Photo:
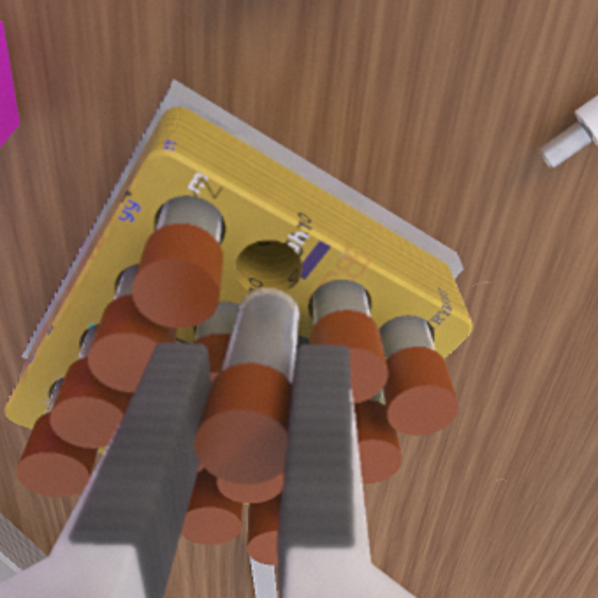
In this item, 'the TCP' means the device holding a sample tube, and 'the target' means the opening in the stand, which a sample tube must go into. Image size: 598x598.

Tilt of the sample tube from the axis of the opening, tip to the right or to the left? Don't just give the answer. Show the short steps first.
Tip at [269, 311]
30 mm back along its center line: [250, 411]
If it were straight, that would be at [268, 429]
The difference has a component of 18.3 px to the left
At about 6.54 px/mm, that's 18.3 / 6.54 = 2.8 mm
Its rear end leans asin(2.8 / 30) = 5° that way, so its tip points to the right
Final answer: right
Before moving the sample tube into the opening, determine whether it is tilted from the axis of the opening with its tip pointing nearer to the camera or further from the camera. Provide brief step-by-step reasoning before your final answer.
If it were straight, the sample tube would be seen about 38° from end-on
It's seen about 31° from end-on
Its rear end leans 38 - 31 = 7° nearer to the camera, so its tip points further from the camera
Final answer: further
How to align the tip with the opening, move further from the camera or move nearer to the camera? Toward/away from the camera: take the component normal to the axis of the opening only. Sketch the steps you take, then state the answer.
Tip at [269, 311], opening at [268, 268]
Gap along the axis ≈ 7.9 mm
Pushed straight in, it lands at [269, 288]
Its miss has a component of 19.4 px further from the camera
Scale that way ≈ 4.1 px/mm
Offset = 19.4 / 4.1 = 4.7 mm
Final answer: nearer
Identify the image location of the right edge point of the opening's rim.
[302, 268]
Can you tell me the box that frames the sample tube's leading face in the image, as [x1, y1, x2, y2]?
[242, 288, 296, 334]
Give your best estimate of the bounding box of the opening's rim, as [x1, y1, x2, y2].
[235, 239, 302, 295]
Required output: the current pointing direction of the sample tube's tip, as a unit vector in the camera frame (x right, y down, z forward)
[0.02, -0.48, 0.88]
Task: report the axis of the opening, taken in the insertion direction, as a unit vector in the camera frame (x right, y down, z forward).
[-0.07, -0.59, 0.80]
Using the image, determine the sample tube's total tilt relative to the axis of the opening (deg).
9
